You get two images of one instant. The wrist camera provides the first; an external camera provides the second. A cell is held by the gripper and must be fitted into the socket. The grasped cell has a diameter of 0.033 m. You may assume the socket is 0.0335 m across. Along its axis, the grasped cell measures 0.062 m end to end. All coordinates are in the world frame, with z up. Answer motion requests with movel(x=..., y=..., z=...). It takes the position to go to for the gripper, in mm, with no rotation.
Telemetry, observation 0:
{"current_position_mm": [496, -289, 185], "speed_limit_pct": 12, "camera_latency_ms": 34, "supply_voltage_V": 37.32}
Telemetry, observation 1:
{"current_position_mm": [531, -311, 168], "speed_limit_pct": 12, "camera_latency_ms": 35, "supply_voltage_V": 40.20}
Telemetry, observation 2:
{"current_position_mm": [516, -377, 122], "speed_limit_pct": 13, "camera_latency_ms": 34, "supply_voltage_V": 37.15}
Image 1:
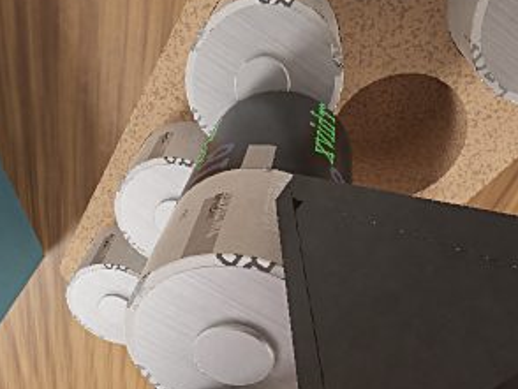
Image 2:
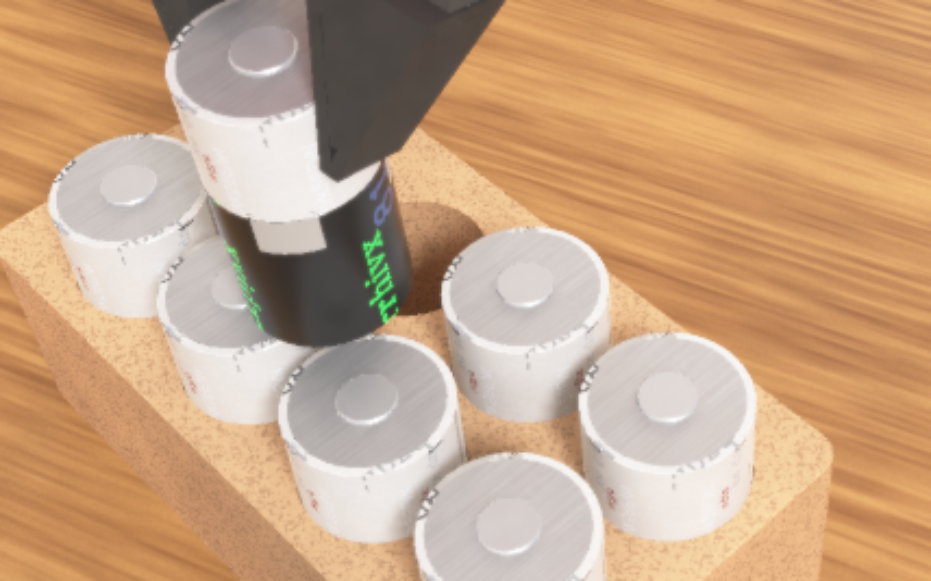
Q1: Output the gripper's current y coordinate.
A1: -377
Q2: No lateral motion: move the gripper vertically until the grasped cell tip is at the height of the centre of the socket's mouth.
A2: movel(x=516, y=-377, z=98)
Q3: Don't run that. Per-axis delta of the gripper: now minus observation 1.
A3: [-15, -66, -46]
